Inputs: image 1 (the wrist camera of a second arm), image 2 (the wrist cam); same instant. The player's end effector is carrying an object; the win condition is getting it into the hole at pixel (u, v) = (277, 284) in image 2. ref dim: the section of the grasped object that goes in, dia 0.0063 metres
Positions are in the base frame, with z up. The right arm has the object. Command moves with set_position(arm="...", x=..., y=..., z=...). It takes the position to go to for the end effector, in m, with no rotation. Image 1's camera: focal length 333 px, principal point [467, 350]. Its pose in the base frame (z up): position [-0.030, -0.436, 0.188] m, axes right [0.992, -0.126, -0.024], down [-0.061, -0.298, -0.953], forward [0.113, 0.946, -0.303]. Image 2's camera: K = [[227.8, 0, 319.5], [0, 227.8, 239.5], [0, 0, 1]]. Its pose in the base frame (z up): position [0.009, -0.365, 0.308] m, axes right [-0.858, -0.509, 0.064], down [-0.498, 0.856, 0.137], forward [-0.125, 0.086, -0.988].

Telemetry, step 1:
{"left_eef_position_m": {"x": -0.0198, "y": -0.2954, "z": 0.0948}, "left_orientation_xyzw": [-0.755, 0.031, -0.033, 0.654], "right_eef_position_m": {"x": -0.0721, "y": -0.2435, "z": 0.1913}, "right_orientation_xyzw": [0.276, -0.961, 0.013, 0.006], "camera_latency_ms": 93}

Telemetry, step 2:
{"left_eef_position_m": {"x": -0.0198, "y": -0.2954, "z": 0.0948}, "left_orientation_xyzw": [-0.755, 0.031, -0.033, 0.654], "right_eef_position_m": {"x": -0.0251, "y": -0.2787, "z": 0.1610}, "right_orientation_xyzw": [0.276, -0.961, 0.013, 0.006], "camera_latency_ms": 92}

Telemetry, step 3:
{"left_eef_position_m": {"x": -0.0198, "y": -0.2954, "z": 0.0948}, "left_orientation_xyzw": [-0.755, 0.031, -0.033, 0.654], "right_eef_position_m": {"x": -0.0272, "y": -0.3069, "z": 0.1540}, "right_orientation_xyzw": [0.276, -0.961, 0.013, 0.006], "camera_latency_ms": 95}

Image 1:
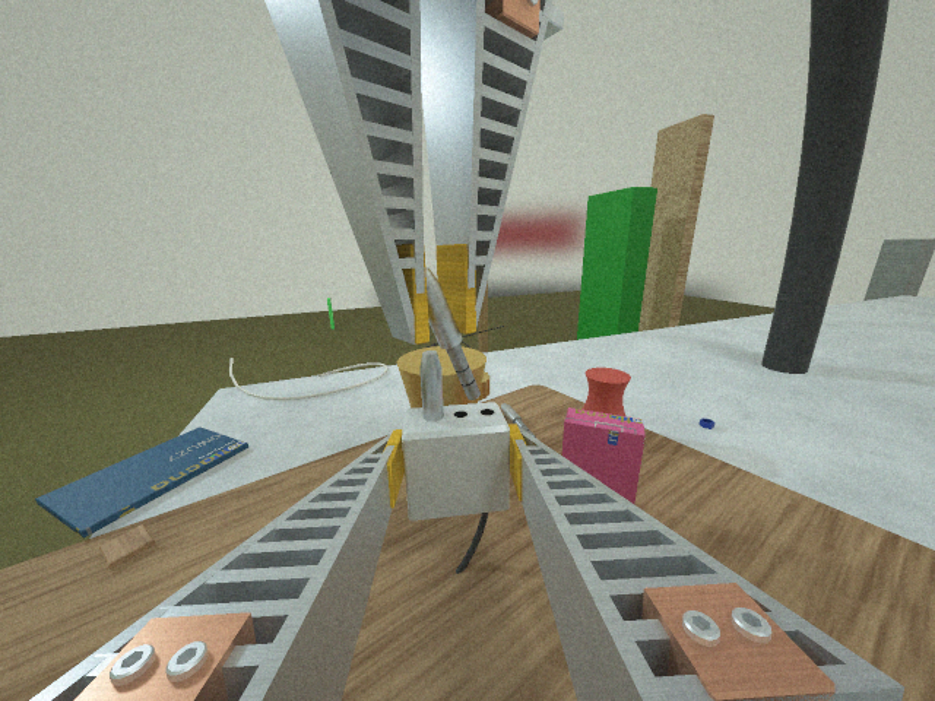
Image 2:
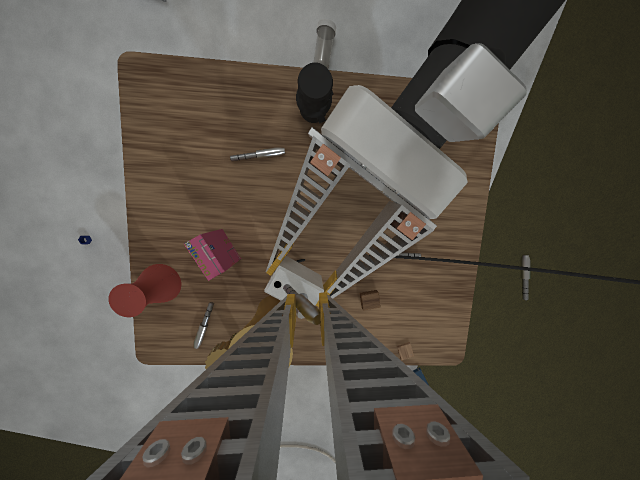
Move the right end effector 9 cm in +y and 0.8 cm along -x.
set_position(arm="right", x=-0.0352, y=-0.2169, z=0.1540)
